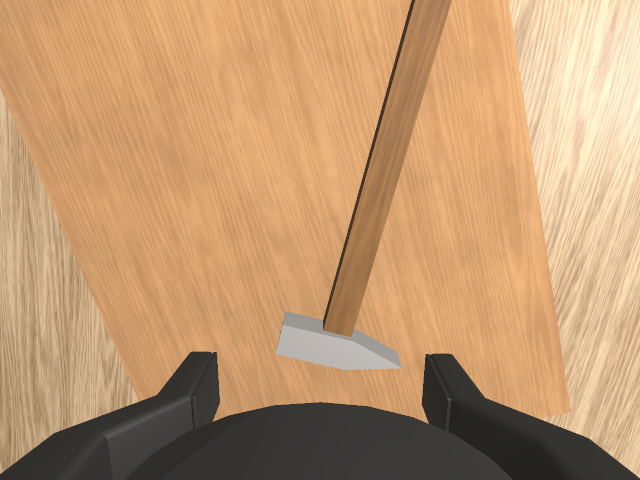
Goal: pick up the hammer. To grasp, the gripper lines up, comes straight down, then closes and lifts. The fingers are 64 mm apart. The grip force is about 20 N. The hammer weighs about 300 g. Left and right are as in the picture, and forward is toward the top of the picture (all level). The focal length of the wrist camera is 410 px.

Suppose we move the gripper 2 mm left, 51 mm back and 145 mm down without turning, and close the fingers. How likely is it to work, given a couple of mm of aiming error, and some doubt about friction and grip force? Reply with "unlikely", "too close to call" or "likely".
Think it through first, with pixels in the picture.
Open fingertips: (271, 323) and (365, 324)
Their height above the table: 14 mm
Way in: clear.
The fingers overlap it by 9 mm from their tips.
Width at the pads: 53 mm
Once gripped, the pads press on it about 15° from head-on.
Weight: about 300 g
Center of mass: (335, 321), 11 mm horizontally from the middle of where it's gripped
The pads can hold that.
Answer: likely
